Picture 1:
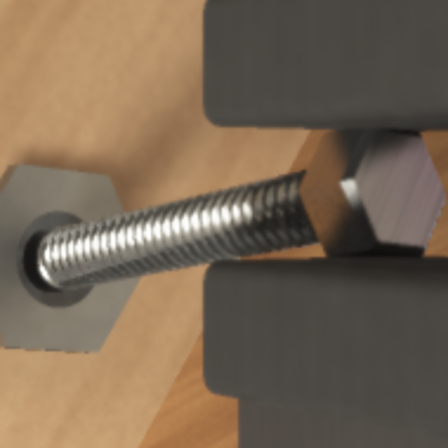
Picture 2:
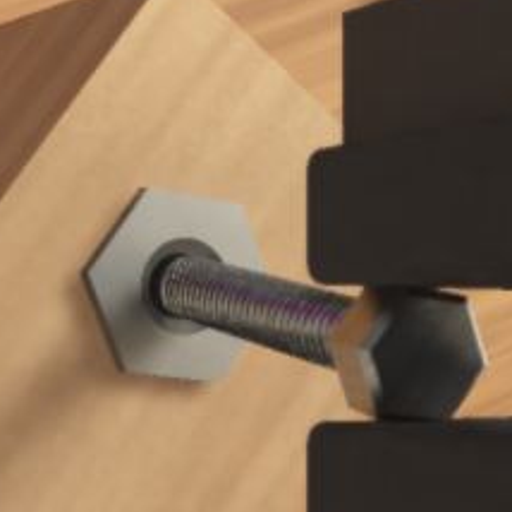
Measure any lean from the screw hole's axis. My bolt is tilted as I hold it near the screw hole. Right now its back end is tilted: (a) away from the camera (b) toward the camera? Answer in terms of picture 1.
a
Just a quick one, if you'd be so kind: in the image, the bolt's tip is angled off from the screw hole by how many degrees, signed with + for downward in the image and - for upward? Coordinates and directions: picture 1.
+5°
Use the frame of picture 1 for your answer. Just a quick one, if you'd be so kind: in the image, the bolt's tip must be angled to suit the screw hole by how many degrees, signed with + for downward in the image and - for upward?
-5°
